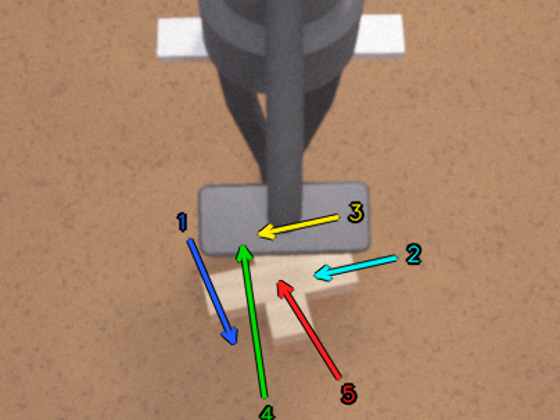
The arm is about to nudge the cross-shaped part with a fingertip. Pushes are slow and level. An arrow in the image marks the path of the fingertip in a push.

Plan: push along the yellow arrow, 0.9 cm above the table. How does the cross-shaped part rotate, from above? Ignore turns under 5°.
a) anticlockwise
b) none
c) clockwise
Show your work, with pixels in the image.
The push goes from (336, 217) to (261, 233).
In the image, it goes mostly left.
The center of mass is at (279, 284).
The push's line passes above the center of mass.
Pushing left, above the center of mass, turns it counterclockwise.
Answer: a
